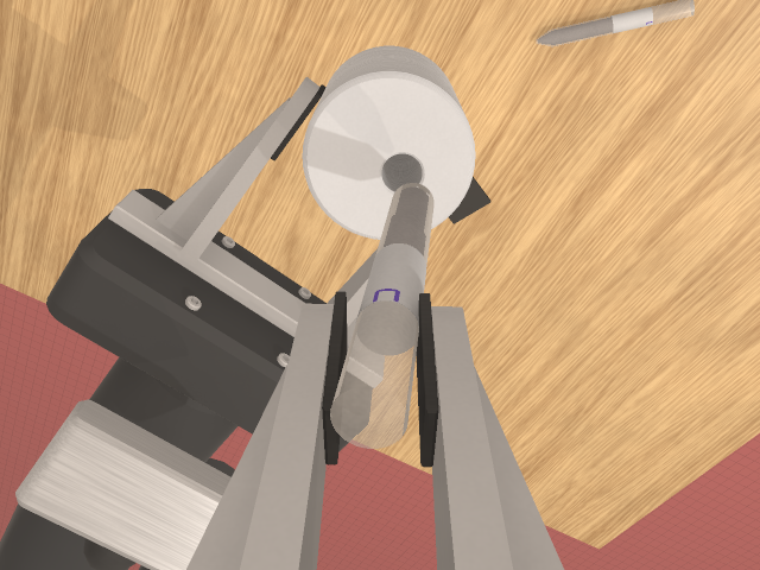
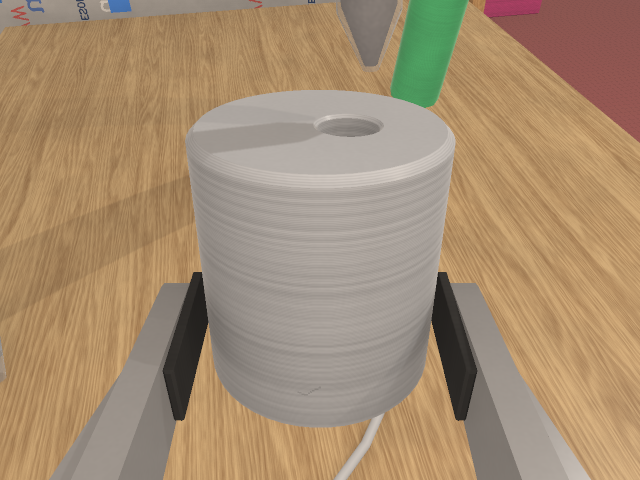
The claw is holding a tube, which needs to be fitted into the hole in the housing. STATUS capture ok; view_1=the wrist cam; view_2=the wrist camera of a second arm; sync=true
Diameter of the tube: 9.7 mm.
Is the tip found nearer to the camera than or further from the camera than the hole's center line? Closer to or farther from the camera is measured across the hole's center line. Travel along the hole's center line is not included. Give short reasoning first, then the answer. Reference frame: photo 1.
Photo 1: tip at [415, 190], hole at [402, 174]
Photo 2: tip at [370, 69], hole at [348, 124]
Let g be the gap along the axis, d the offset away from photo 1's camera, and s the offset to the right in photo 1
s ≈ 3.0 mm
In photo 1 it looks 4.0 mm out along the axis: 0.3 g + 0.95 d - 0.03 s = 4.0
In photo 2 it looks 8.4 mm out along the axis: 0.95 g - 0.22 d + 0.23 s = 8.4
Solving: g = 8.5 mm, d = 1.6 mm
=> further

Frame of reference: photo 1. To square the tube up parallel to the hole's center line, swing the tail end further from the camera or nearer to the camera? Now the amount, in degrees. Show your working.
Tip at [415, 190]
50 mm back along its center line: [396, 285]
If it were straight, that would be at [425, 286]
The difference has a component of 2.6 px nearer to the camera
At about 5.13 px/mm, that's 2.6 / 5.13 = 0.5 mm
Its tail end leans asin(0.5 / 50) = 1° that way, so its tip points further from the camera
=> 1 degree further

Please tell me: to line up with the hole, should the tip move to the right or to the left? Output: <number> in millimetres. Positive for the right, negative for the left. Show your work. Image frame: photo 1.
Tip at [415, 190], hole at [402, 174]
Gap along the axis ≈ 8.5 mm
Pushed straight in, it lands at [414, 179]
Its miss has a component of 11.9 px to the right
Scale that way ≈ 3.96 px/mm
Offset = 11.9 / 3.96 = 3.0 mm
=> -3.0

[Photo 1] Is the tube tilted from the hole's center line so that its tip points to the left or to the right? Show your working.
Tip at [415, 190]
50 mm back along its center line: [396, 285]
If it were straight, that would be at [425, 286]
The difference has a component of 29.4 px to the left
At about 5.79 px/mm, that's 29.4 / 5.79 = 5.1 mm
Its tail end leans asin(5.1 / 50) = 6° that way, so its tip points to the right
=> right

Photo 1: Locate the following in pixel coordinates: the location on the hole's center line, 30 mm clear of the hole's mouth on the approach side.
[404, 218]

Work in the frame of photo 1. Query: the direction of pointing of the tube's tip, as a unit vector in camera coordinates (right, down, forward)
[0.12, -0.46, 0.88]

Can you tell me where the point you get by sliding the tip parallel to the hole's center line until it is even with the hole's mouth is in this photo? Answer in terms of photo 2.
[368, 122]

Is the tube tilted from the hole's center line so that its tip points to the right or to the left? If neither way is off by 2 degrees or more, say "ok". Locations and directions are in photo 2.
right

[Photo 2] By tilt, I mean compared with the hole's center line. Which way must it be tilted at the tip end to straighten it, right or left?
left
